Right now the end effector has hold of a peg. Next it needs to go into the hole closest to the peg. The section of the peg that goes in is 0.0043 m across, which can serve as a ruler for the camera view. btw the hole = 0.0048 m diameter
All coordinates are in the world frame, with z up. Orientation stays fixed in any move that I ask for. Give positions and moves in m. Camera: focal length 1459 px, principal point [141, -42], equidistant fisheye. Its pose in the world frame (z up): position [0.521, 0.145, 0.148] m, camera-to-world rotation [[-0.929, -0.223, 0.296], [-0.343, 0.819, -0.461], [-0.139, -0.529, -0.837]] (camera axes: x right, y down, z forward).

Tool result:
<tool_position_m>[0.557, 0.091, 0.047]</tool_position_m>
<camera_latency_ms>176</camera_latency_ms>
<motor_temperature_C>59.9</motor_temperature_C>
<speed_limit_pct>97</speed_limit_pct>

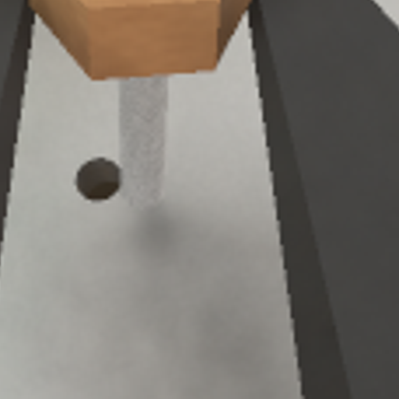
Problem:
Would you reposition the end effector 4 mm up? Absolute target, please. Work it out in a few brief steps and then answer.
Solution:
Now at [0.557, 0.091, 0.047]
Move by [0.000, 0.000, 0.004]
x: 0.557 + 0.000 = 0.557
y: 0.091 + 0.000 = 0.091
z: 0.047 + 0.004 = 0.051
Answer: [0.557, 0.091, 0.051]

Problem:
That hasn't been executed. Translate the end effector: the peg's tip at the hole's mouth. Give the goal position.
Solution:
[0.563, 0.090, 0.042]
